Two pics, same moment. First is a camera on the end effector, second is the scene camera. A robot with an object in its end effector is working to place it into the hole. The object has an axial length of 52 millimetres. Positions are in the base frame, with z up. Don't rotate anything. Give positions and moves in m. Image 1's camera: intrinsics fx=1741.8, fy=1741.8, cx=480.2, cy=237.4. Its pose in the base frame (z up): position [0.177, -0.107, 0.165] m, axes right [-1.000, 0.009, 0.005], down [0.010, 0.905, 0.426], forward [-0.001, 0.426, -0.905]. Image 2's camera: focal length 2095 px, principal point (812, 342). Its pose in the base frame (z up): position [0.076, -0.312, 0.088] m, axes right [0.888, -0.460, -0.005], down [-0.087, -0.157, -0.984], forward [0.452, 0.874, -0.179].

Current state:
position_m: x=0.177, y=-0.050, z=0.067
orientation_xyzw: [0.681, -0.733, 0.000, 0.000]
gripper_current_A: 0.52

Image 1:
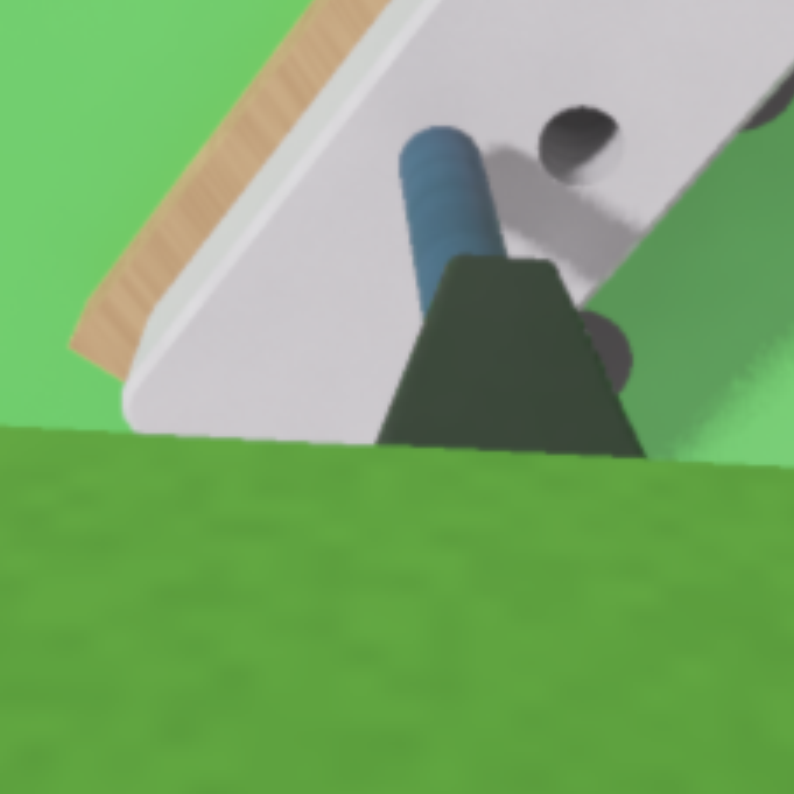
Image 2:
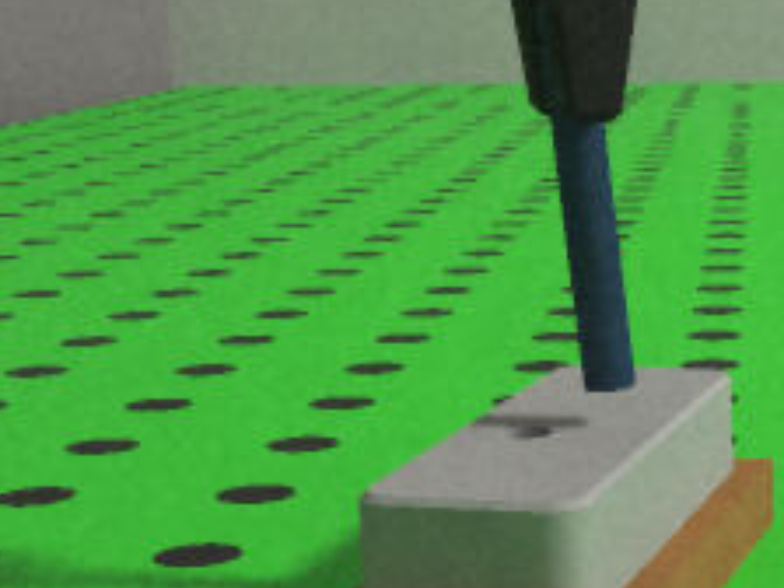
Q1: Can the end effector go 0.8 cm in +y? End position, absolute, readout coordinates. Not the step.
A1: x=0.177, y=-0.042, z=0.067
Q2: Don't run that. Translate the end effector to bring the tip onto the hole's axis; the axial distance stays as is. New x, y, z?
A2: x=0.165, y=-0.049, z=0.067
